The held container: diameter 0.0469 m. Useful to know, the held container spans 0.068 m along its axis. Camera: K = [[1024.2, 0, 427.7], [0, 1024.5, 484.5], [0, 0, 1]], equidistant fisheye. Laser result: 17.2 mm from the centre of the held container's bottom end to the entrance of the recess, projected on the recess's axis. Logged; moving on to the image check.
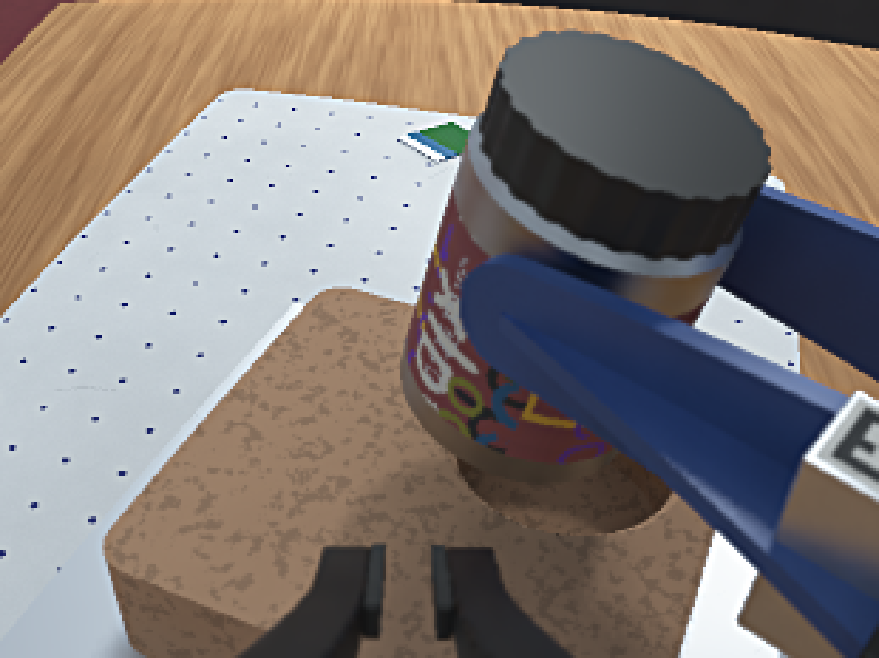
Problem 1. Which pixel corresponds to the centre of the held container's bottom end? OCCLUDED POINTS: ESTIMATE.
(514, 392)
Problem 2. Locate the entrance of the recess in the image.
(568, 444)
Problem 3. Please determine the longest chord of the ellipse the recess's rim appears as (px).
226 px
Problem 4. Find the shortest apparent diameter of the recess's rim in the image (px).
151 px
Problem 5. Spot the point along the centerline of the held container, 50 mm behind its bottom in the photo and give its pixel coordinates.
(601, 194)
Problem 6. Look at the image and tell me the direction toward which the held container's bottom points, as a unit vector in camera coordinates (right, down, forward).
[-0.22, 0.58, 0.78]
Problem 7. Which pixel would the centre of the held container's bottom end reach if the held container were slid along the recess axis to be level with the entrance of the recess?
(506, 456)
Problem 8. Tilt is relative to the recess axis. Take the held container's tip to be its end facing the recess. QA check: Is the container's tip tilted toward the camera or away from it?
The tip is tilted 7° away from the camera.
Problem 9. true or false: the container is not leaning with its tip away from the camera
false
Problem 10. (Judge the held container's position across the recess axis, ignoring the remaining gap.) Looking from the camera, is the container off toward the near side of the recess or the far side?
Near side
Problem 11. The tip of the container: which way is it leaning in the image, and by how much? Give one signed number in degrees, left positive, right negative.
12°
